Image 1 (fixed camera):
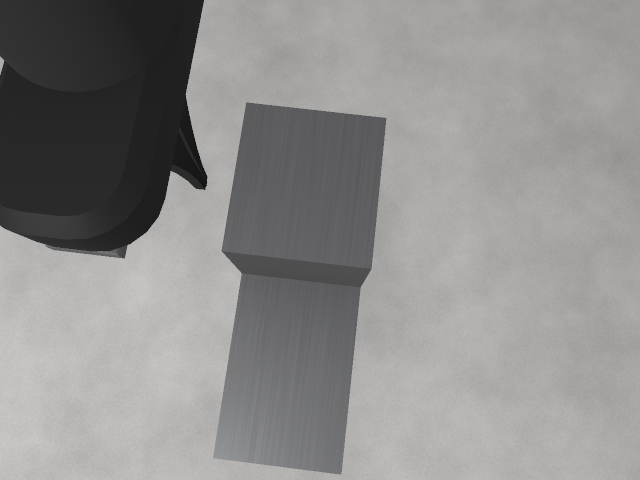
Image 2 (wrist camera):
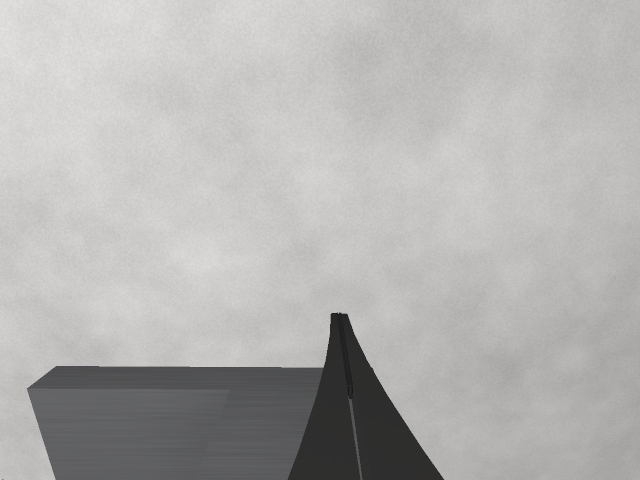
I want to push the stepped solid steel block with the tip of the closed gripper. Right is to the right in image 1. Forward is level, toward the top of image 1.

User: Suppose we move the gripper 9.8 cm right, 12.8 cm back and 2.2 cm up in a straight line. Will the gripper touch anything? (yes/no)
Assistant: yes
